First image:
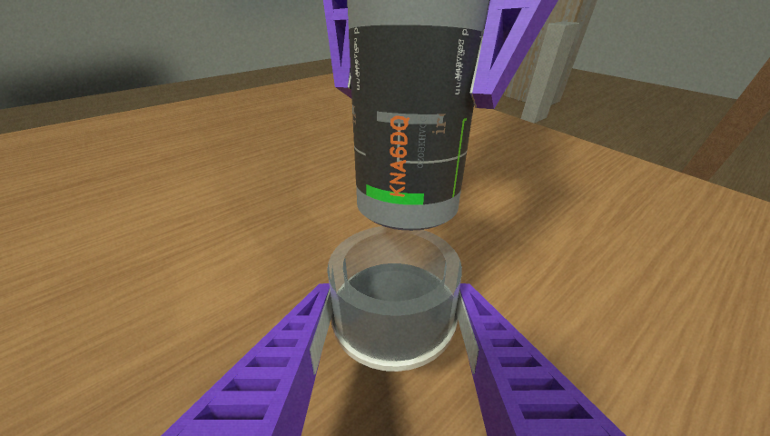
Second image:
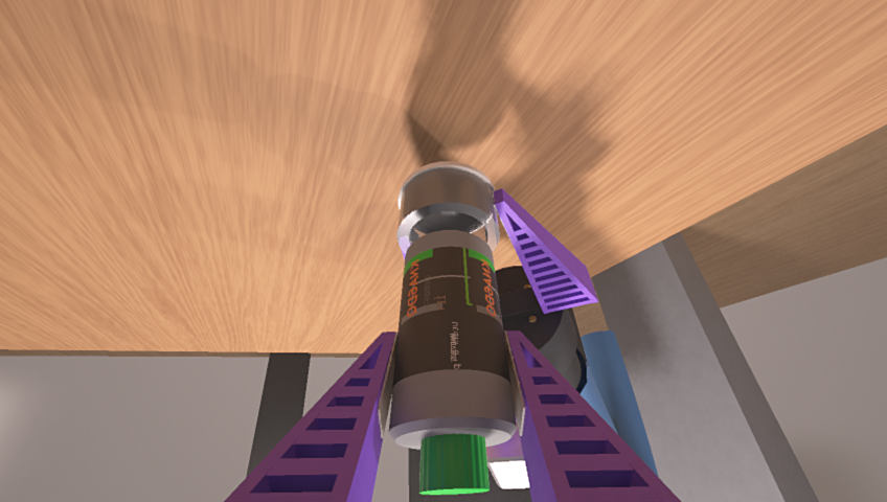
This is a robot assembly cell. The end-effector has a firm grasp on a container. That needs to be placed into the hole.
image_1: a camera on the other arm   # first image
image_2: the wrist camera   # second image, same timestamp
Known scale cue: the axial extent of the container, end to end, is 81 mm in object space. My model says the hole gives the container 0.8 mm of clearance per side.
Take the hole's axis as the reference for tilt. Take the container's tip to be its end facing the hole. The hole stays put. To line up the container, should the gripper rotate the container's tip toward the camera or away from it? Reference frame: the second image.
Rotate the tip 2° toward the camera.
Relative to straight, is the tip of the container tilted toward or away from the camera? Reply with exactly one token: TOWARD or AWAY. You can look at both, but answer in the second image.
AWAY
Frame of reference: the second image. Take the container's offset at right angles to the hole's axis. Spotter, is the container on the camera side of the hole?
Yes
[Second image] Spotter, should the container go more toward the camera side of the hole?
No
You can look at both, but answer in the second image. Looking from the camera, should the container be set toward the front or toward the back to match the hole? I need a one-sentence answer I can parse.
It should be set toward the back.
